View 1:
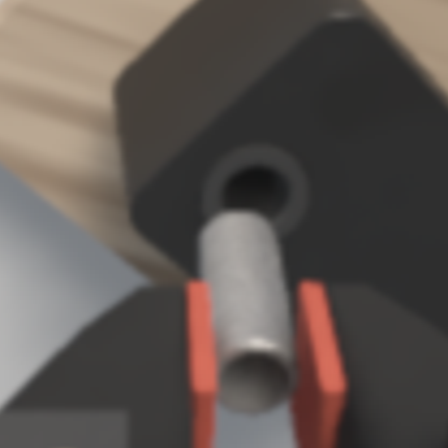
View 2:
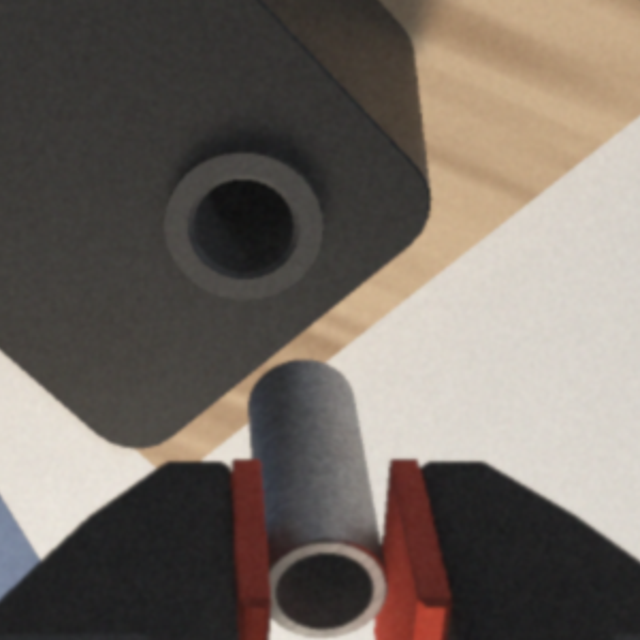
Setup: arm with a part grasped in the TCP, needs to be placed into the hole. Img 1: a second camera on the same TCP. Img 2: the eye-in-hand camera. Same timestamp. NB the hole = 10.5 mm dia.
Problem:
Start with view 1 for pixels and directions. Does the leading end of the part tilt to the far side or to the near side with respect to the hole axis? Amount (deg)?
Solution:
Far side, 2 degrees
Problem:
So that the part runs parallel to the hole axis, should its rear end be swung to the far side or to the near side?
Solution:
Far side
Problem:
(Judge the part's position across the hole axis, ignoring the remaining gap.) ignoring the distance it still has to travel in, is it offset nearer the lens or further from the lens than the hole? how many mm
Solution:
nearer the lens, 8.5 mm
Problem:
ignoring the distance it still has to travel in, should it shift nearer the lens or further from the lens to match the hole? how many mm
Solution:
further from the lens, 8.5 mm
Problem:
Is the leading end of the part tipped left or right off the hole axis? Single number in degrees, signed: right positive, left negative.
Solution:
5
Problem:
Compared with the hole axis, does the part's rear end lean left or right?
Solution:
Left
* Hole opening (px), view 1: (255, 198)
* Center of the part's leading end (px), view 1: (237, 245)
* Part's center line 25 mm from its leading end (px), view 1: (252, 365)
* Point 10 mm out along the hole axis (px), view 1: (267, 232)
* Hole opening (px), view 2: (243, 228)
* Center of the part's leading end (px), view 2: (301, 406)
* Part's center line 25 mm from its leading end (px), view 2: (321, 569)
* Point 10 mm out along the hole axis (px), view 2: (237, 271)
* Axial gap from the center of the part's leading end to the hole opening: 24.0 mm
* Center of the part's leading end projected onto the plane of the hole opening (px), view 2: (306, 289)
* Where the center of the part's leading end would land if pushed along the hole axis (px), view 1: (212, 160)
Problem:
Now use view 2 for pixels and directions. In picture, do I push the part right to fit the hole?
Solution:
No
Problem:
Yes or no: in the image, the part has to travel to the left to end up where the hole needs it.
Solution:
Yes
